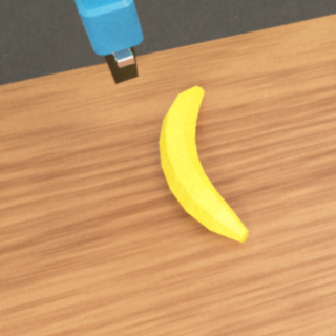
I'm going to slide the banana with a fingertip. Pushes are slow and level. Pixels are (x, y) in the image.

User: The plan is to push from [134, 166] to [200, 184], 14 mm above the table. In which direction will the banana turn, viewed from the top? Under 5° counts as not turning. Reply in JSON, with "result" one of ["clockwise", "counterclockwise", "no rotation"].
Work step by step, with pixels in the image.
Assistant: In the image, it goes mostly right.
The center of mass is at [189, 159].
The push's line passes below the center of mass.
Pushing right, below the center of mass, turns it counterclockwise.
Answer: {"result": "counterclockwise"}
